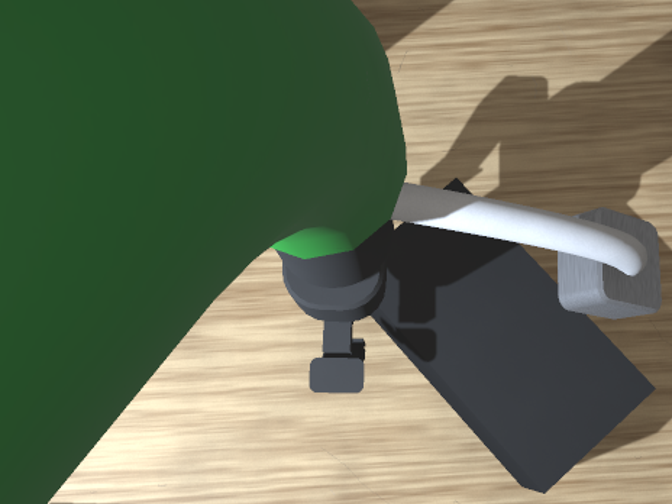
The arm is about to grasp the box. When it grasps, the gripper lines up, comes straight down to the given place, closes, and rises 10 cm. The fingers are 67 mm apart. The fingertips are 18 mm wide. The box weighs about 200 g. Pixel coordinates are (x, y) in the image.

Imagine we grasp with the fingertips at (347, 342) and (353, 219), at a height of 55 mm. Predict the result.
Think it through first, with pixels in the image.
Way in: clear.
The fingers overlap it by 20 mm from their tips.
They only catch its edge, so the first finger pushes it aside.
Answer: A finger catches its edge, and pushes it aside.
